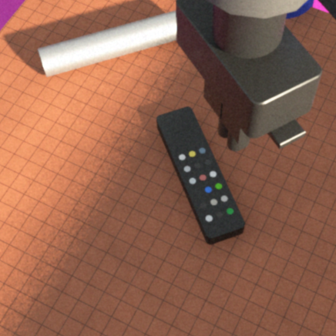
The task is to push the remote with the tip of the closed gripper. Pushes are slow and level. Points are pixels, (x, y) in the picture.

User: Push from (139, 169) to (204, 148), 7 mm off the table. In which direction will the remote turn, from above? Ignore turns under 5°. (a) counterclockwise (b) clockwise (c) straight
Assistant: b
